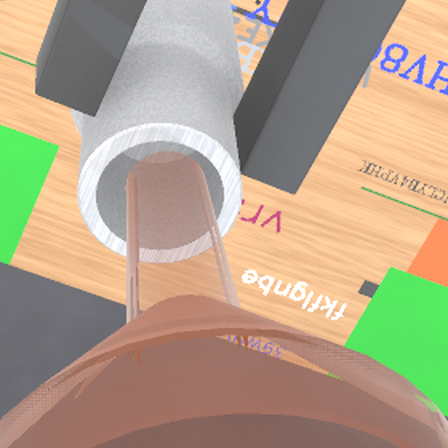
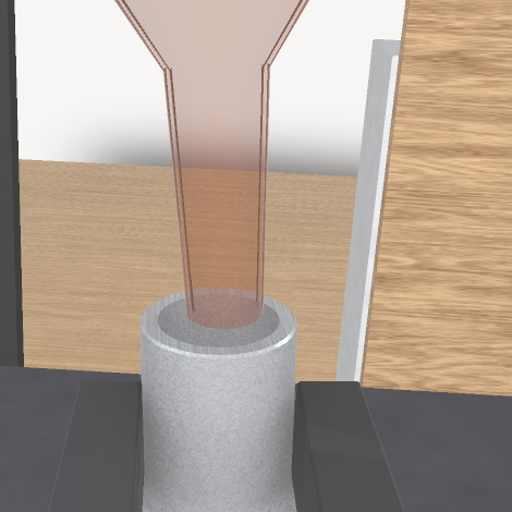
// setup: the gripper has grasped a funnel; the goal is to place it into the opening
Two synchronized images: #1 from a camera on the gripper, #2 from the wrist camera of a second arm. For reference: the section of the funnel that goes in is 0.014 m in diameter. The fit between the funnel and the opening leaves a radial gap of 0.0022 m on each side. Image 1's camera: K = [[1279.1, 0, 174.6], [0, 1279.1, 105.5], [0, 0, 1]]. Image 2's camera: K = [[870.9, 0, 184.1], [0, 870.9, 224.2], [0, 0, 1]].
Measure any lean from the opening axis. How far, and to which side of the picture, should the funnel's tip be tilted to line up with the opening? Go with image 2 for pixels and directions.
2° to the left
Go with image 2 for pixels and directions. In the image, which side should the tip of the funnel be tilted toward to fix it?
Left
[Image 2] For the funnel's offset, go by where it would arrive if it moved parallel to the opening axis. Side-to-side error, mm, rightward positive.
1.0 mm
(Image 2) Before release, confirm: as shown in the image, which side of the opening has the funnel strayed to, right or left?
Right
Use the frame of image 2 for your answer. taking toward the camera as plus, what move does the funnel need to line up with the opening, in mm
-3.7 mm
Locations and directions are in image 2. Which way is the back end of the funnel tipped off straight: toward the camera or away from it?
The back end is tipped toward the camera.
